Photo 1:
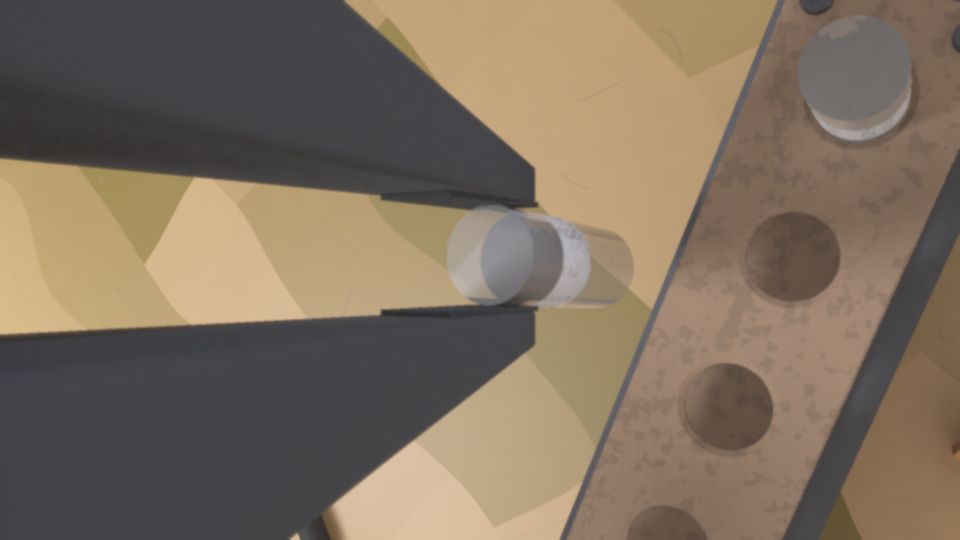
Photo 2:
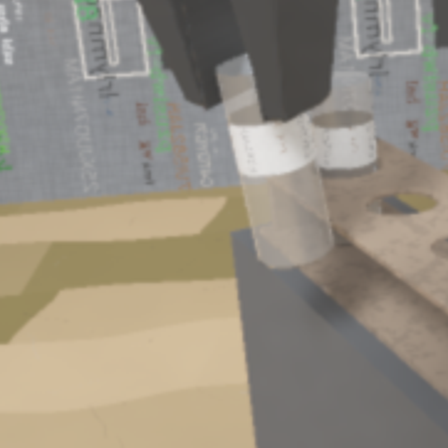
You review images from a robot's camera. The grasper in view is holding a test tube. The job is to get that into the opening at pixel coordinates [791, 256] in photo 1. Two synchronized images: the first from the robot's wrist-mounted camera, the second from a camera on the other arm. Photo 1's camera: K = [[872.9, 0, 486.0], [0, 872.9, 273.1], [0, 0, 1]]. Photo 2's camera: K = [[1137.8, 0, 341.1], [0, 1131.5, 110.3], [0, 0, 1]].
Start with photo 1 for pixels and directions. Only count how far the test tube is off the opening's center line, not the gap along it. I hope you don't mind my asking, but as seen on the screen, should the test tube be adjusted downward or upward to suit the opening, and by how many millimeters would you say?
Upward, 2.1 mm
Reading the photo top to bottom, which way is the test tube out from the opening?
Toward the bottom
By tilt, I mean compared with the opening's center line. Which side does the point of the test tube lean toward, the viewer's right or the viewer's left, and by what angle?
The viewer's right, 5°
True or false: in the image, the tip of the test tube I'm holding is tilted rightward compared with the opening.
True
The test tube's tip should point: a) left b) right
a
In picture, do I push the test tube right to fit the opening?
Yes
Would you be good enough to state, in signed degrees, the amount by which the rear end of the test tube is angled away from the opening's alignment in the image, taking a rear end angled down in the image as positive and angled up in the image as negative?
-3°
